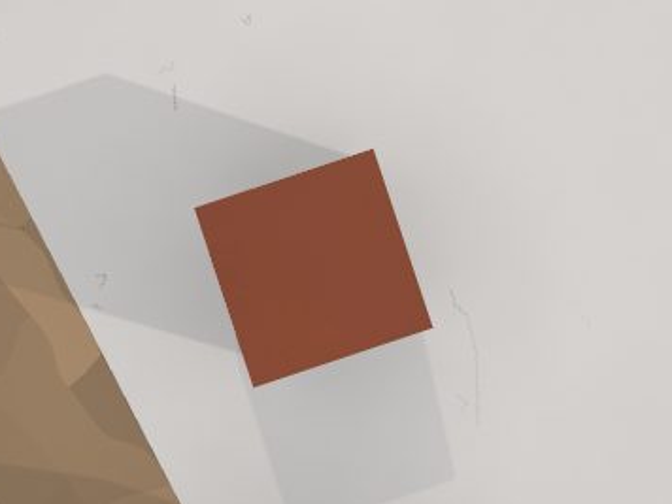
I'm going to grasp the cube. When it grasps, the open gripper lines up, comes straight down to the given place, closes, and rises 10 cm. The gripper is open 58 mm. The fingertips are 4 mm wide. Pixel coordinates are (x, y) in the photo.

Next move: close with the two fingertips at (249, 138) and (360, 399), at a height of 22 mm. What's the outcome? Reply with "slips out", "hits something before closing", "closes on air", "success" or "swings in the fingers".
success
